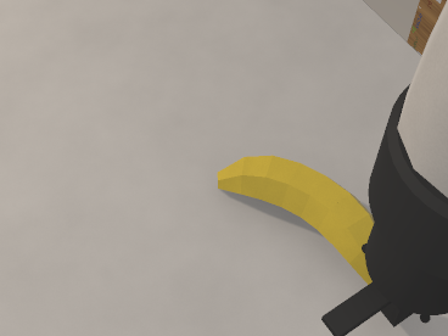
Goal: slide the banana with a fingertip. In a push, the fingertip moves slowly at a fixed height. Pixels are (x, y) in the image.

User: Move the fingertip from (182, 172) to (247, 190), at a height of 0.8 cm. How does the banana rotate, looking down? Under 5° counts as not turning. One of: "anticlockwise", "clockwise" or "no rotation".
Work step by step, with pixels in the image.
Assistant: In the image, it goes mostly right.
The center of mass is at (311, 204). Projected to the push's height, it's at (310, 208).
The push's line passes through the center of mass.
Pushing right, through the center of mass, slides it with almost no turn.
Answer: no rotation
